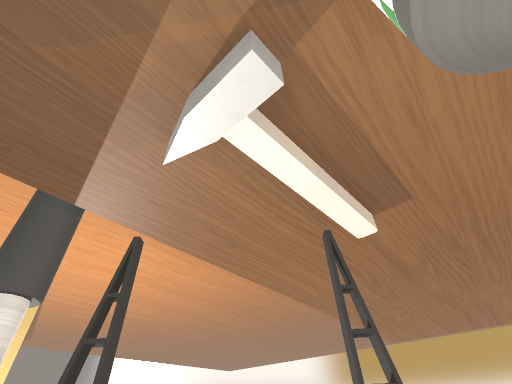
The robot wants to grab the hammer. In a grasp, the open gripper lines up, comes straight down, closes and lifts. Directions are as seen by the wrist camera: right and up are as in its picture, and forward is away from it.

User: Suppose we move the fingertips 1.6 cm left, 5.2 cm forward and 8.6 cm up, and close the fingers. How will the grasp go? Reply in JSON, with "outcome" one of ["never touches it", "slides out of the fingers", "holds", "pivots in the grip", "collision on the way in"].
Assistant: {"outcome": "pivots in the grip"}
